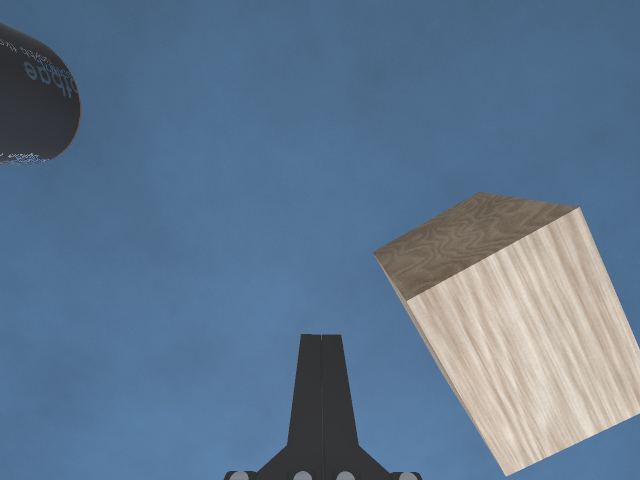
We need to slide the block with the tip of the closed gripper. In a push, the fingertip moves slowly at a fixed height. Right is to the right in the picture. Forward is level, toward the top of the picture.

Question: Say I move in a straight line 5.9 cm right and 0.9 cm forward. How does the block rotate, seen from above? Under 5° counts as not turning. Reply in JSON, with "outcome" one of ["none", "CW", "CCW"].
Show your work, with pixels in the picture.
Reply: The push goes from (320, 348) to (473, 325).
In the picture, it goes mostly right.
The center of mass is at (490, 313). Projected to the push's height, it's at (500, 322).
The push's line passes through the center of mass.
Pushing right, through the center of mass, slides it with almost no turn.
Answer: {"outcome": "none"}

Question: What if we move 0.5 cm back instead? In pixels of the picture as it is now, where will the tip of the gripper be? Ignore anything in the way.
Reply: (320, 360)

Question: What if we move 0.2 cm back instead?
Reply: (320, 353)

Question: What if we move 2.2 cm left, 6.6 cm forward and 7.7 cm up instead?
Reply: (156, 189)

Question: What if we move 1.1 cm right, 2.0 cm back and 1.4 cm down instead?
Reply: (344, 374)

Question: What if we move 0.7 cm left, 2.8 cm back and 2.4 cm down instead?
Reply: (304, 374)

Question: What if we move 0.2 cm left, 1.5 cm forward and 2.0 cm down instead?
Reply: (315, 294)

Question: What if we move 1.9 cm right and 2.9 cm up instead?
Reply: (383, 397)

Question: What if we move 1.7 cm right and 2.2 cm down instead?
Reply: (356, 322)
